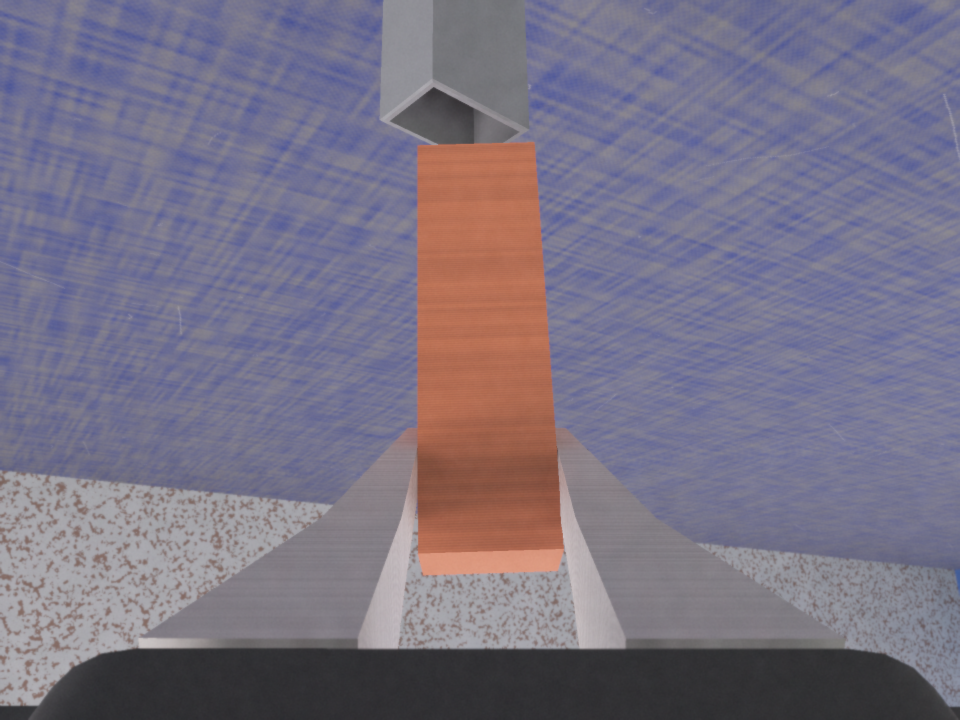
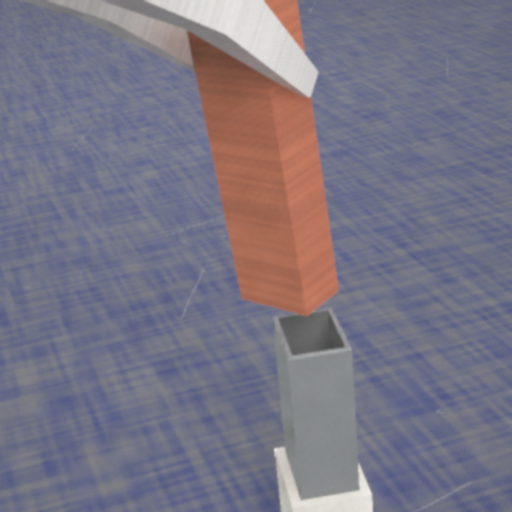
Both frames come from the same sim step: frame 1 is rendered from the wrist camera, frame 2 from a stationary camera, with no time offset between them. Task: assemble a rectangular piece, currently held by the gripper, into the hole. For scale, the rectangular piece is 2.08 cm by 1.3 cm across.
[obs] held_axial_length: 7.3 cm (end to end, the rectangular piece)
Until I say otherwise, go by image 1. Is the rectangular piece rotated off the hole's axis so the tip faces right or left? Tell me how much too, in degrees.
1° left
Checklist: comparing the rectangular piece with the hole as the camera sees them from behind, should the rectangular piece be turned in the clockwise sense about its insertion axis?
Yes
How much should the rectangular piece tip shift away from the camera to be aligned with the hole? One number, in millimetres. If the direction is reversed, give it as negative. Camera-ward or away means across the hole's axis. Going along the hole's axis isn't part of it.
2.3
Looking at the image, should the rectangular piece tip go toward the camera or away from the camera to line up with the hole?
Away
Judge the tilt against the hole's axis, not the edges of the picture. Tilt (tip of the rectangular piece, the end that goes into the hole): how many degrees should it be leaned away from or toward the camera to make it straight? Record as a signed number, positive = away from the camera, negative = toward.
-5°
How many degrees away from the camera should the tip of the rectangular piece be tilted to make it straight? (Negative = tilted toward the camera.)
-5°
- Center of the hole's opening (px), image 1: (455, 126)
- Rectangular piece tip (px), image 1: (476, 166)
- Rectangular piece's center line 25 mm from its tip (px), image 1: (480, 283)
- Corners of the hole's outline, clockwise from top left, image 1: (389, 121), (433, 86), (519, 131), (474, 161)
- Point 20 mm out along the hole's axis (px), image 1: (455, 219)
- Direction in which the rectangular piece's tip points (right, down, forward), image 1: [-0.03, -0.90, 0.44]
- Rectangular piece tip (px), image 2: (289, 294)
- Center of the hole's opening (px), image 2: (310, 332)
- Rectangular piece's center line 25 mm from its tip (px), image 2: (273, 201)
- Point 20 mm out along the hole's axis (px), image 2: (305, 258)
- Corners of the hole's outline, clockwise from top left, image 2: (277, 317), (328, 310), (345, 347), (292, 355)
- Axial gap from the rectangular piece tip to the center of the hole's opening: 10.4 mm
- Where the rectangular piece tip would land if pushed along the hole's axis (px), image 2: (293, 332)
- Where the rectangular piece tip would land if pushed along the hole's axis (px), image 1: (475, 119)
